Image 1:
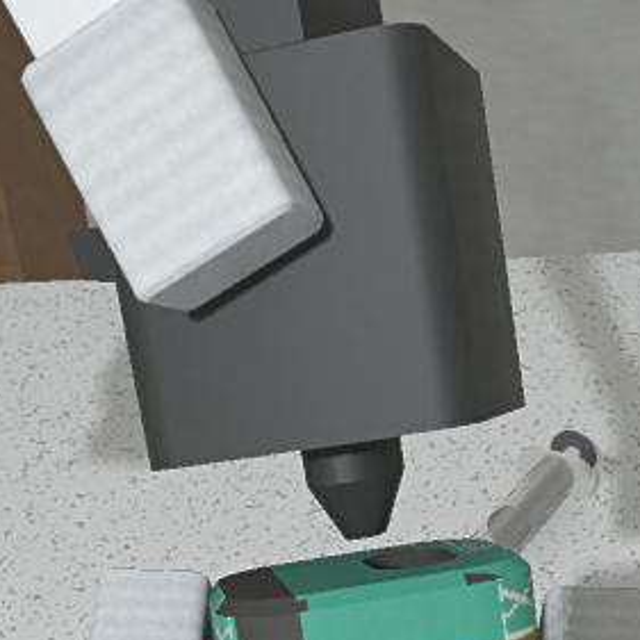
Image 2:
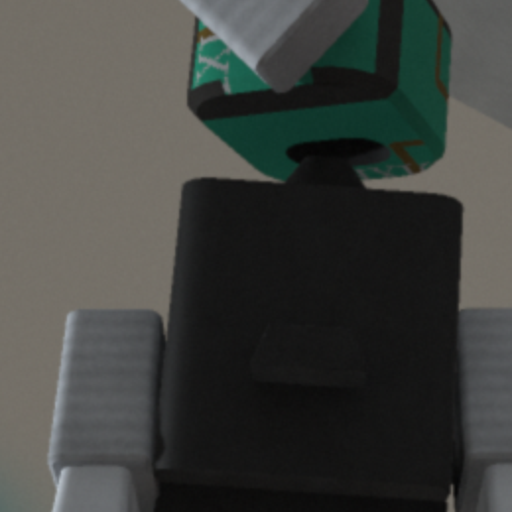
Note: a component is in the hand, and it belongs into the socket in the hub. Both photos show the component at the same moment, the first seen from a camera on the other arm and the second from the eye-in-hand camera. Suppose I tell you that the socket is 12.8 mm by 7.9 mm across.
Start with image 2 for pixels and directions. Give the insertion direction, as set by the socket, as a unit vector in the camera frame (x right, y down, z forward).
[0.07, -0.97, 0.23]
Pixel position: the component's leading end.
(327, 162)
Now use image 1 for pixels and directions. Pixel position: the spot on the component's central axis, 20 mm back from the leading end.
(329, 311)
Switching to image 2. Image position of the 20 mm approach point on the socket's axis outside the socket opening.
(324, 316)
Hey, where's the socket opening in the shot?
(337, 153)
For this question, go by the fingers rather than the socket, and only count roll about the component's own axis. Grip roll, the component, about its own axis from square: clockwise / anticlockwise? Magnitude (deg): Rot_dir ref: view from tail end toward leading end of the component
0°
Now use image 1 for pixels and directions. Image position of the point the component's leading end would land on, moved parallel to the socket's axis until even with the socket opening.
(370, 564)
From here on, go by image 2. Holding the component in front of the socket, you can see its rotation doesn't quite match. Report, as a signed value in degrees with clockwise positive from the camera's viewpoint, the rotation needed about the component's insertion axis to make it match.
-24 degrees
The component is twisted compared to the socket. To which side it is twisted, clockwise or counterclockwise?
Clockwise
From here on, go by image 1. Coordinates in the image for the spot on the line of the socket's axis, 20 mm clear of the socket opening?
(379, 336)
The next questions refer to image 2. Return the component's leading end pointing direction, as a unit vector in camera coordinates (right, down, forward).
[0.07, -0.96, 0.26]
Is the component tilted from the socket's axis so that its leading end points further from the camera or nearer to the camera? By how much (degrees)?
further, 1°
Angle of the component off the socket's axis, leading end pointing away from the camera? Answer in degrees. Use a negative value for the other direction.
1
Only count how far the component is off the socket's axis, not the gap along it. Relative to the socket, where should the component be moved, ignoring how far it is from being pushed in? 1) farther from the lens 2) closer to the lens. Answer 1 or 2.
1
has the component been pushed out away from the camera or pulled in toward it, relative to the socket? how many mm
pulled in toward the camera, 3 mm
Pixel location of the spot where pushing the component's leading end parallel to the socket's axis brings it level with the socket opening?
(328, 140)
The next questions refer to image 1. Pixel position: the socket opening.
(409, 558)
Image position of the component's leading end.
(366, 535)
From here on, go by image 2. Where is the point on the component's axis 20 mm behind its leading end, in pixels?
(314, 329)
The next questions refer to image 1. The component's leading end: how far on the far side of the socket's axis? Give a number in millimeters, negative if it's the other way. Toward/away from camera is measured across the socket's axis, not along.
0
